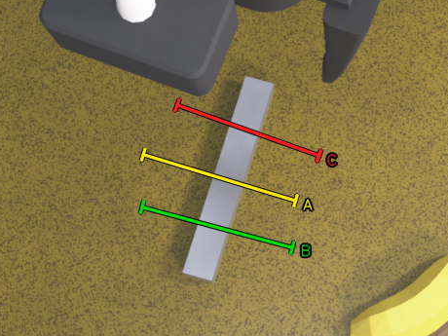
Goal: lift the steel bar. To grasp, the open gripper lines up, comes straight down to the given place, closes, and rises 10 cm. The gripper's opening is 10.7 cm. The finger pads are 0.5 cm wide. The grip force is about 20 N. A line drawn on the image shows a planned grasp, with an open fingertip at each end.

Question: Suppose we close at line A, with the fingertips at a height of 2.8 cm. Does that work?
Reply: No.
